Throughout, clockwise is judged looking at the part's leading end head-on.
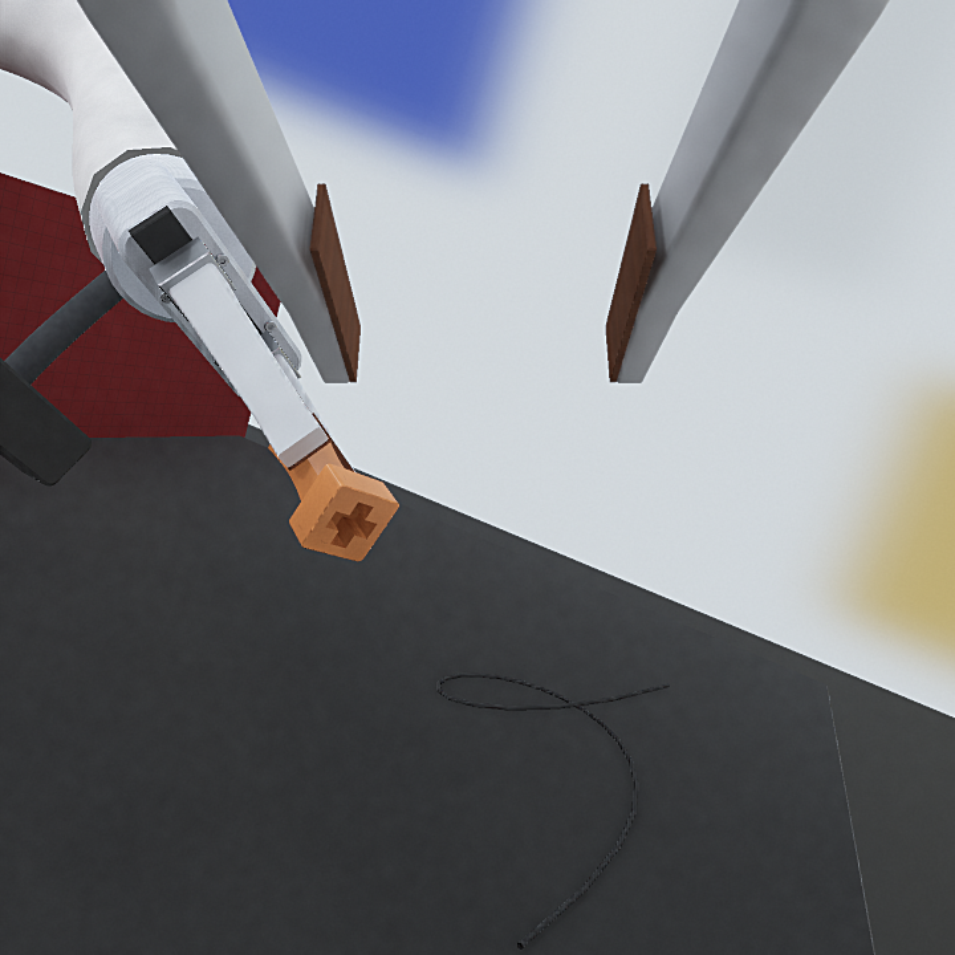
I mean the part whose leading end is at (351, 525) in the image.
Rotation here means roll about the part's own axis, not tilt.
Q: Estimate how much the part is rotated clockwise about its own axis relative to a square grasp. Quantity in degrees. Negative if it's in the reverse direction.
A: -26
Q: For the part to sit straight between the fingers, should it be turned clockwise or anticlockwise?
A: clockwise
